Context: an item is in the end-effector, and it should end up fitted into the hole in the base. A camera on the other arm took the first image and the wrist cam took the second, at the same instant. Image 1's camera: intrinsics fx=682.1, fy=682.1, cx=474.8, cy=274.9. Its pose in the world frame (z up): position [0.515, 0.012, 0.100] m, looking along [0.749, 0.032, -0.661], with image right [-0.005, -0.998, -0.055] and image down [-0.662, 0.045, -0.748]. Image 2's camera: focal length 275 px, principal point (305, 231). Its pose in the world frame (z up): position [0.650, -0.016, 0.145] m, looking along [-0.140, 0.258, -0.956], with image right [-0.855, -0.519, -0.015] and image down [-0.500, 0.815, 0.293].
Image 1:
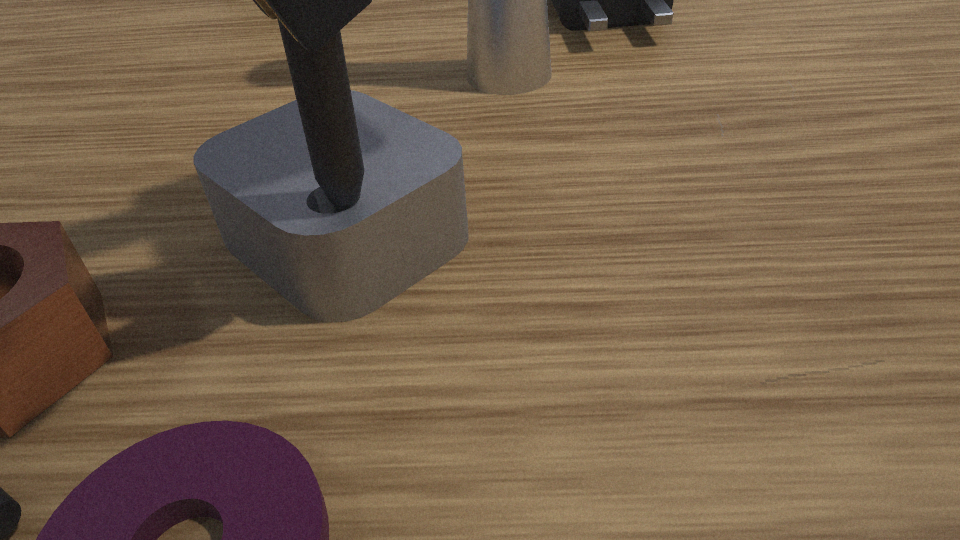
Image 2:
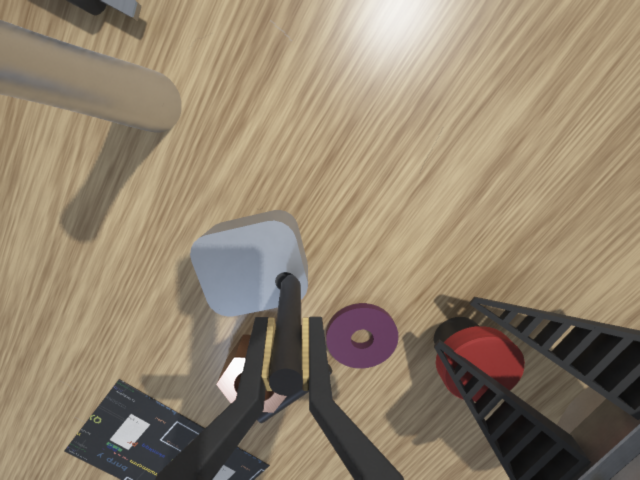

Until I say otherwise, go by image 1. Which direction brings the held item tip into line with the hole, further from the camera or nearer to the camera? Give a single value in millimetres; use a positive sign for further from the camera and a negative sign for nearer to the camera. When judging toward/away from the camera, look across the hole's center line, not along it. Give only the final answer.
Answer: 2.2
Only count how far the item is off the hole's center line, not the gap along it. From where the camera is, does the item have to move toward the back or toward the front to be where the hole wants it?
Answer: back
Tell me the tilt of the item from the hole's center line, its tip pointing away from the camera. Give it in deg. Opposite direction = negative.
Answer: 2
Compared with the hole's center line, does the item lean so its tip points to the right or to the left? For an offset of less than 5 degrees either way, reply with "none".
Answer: none
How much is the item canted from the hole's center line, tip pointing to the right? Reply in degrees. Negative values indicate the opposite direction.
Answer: -1
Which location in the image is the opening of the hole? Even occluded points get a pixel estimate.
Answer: (333, 197)
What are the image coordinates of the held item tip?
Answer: (344, 196)
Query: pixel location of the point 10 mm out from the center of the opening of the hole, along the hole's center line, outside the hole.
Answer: (323, 154)
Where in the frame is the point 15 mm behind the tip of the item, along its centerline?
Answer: (330, 129)
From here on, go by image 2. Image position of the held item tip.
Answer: (291, 280)
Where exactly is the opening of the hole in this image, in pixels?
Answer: (285, 281)
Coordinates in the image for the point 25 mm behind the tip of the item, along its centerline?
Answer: (289, 309)
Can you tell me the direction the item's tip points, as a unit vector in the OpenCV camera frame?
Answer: [-0.03, -0.29, 0.96]
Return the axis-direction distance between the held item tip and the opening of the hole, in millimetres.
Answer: 1.2
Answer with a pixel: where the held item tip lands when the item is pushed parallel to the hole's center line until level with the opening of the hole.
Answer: (291, 279)
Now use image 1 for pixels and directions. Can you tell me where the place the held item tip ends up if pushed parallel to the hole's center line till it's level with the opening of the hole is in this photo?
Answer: (345, 201)
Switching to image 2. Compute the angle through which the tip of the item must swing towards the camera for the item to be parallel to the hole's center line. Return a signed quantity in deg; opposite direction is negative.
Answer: 0
